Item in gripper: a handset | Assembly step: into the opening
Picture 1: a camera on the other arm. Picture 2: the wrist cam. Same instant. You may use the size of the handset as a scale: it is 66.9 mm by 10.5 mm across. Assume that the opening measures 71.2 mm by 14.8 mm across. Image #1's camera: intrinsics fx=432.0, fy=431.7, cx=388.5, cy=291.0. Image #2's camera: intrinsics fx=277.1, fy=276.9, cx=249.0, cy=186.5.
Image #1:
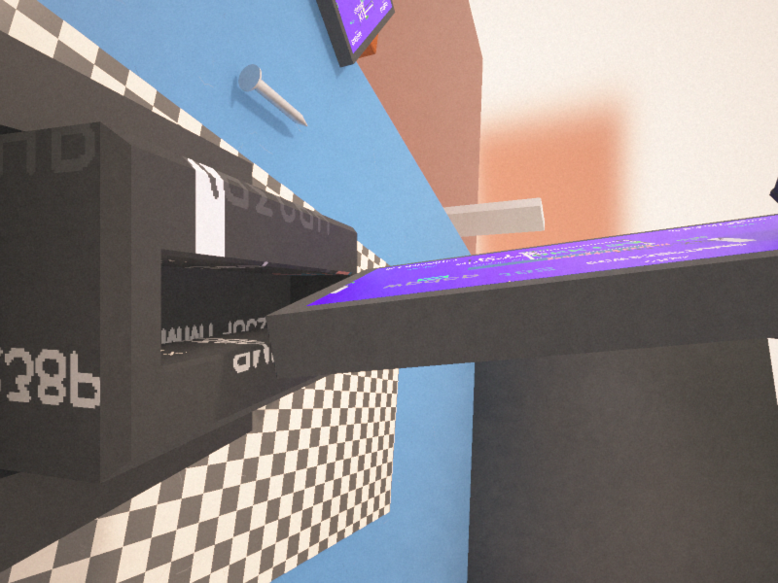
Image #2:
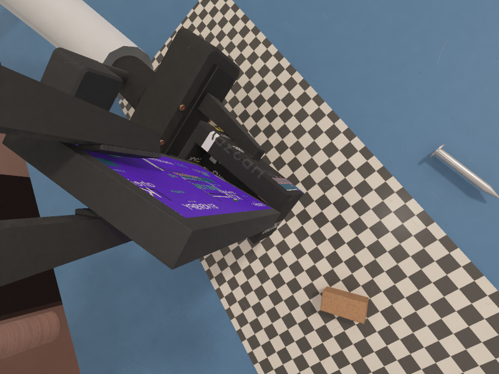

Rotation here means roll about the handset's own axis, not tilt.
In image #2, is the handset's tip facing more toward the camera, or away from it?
Away
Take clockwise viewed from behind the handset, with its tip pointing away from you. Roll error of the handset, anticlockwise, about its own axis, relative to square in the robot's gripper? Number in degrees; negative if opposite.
-25.9
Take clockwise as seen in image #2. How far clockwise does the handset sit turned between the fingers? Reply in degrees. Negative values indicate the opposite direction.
25.9
